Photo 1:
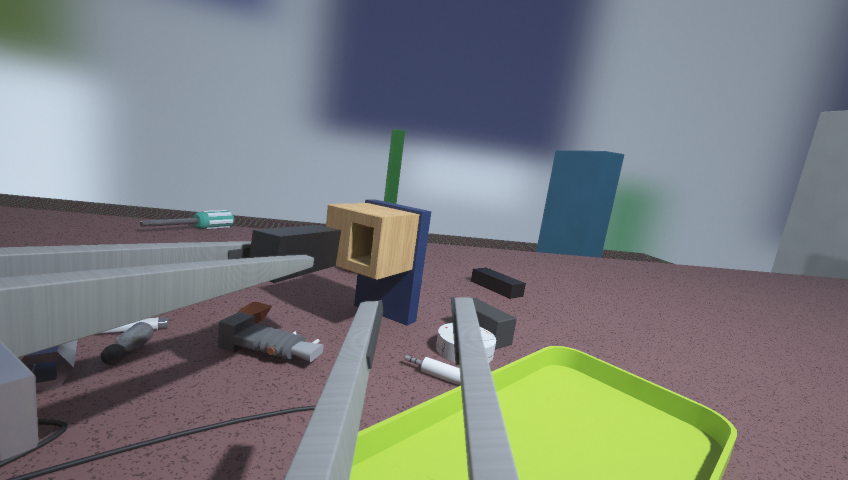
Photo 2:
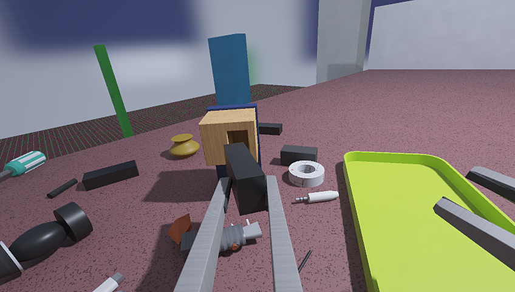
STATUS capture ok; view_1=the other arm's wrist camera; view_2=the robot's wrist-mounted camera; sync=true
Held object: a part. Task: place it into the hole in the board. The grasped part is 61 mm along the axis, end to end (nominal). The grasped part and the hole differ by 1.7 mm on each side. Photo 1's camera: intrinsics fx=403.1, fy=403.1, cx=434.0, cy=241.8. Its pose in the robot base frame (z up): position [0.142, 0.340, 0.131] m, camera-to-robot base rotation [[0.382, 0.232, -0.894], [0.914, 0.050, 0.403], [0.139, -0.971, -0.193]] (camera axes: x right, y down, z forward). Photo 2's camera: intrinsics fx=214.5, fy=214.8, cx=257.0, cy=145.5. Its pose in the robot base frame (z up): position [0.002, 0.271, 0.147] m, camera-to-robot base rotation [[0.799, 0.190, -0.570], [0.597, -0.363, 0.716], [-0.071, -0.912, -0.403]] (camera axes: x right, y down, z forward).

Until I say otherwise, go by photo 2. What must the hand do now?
Swing the part's rear end 13 deg left and 9 deg to the far side, pivoting on its tip. Move the part 2.4 mm to the far side. Then slide it straight in.
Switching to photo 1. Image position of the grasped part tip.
(327, 245)
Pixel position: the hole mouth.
(360, 244)
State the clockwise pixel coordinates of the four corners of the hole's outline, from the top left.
(351, 223), (373, 228), (369, 265), (348, 259)
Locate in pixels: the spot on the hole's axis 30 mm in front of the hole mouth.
(329, 249)
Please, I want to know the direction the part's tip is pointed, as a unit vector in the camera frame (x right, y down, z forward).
[0.25, -0.08, 0.96]
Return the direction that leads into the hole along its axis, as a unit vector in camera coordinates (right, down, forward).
[0.50, -0.10, 0.86]
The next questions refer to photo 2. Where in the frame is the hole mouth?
(238, 144)
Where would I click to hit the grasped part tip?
(234, 156)
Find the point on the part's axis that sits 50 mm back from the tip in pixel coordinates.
(248, 186)
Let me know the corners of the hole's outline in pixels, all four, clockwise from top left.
(226, 131), (247, 130), (249, 155), (230, 157)
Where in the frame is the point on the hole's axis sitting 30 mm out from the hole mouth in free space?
(235, 158)
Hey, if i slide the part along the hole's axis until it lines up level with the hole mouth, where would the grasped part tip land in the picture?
(238, 141)
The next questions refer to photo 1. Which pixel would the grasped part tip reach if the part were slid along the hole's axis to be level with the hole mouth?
(360, 240)
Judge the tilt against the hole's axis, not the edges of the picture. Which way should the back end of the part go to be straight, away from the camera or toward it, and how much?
Away from the camera, 16 degrees.
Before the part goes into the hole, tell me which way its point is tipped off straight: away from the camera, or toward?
Away
